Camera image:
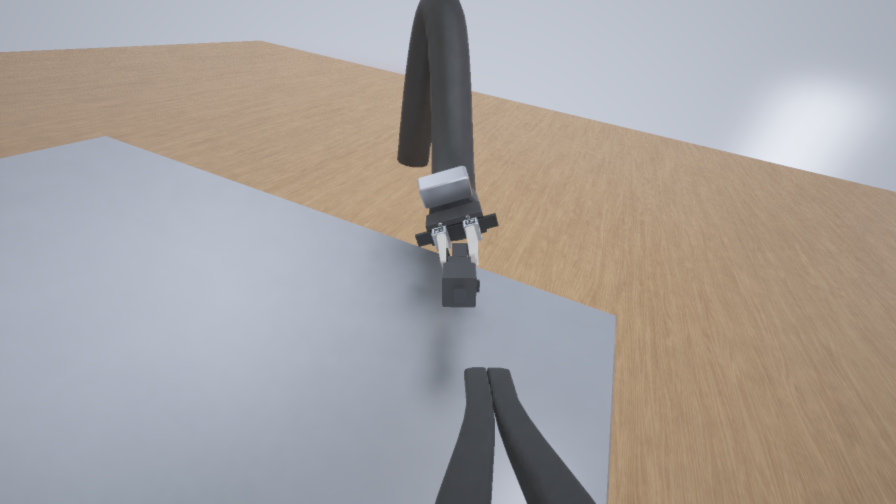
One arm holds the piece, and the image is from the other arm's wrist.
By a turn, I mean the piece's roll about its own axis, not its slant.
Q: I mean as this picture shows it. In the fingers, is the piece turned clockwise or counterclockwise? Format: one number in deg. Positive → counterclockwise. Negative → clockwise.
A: -16
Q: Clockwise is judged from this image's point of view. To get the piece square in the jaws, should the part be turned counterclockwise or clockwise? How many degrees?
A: Counterclockwise, 16°
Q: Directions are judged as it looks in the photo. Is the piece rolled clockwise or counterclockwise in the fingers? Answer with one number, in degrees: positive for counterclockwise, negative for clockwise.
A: -16
